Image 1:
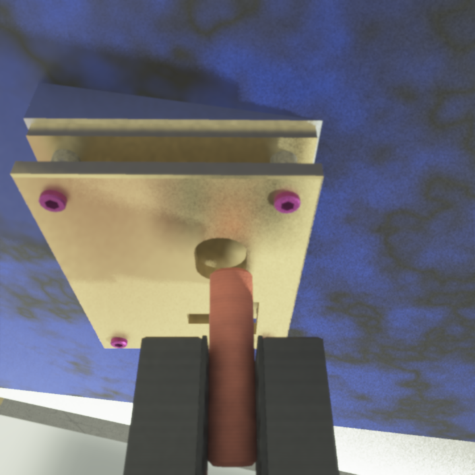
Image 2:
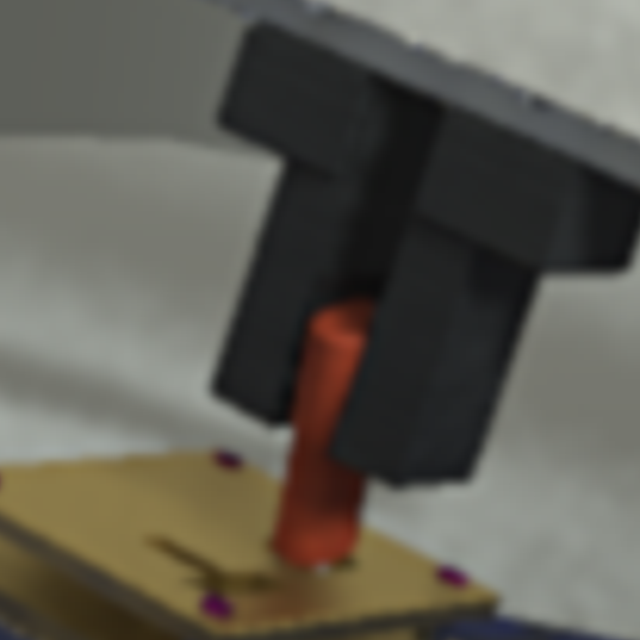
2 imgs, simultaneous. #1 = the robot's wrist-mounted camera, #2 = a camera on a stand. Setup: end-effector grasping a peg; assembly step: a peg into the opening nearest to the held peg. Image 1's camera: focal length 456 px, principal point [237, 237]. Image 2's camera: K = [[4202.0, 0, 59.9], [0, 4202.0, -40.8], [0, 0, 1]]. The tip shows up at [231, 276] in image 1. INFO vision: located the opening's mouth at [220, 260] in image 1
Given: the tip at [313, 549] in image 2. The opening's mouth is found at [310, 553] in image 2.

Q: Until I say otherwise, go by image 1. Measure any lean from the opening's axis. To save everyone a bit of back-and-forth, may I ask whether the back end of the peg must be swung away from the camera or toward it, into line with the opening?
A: Toward
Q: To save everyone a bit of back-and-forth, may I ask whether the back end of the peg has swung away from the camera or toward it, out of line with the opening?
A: Away
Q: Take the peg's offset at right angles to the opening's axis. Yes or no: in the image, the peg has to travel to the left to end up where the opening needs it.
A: Yes
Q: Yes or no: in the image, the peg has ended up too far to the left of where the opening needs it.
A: No
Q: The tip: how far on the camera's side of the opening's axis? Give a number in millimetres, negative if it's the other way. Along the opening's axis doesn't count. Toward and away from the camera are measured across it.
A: -3.1
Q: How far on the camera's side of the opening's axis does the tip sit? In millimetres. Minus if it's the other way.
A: -3.1
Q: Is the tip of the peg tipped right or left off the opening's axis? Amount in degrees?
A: 1 deg left
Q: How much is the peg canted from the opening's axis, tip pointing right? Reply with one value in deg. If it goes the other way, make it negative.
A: -1
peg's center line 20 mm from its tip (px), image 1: [231, 376]
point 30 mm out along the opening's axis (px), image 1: [217, 411]
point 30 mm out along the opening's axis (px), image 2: [378, 348]
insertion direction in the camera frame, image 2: [-0.30, 0.94, 0.16]
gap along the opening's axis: 1.8 mm
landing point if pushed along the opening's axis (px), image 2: [309, 561]
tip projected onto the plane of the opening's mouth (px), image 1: [231, 269]
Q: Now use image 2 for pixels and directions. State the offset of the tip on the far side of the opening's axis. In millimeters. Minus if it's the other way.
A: -3.8
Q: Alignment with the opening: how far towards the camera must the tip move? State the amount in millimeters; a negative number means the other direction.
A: -3.8
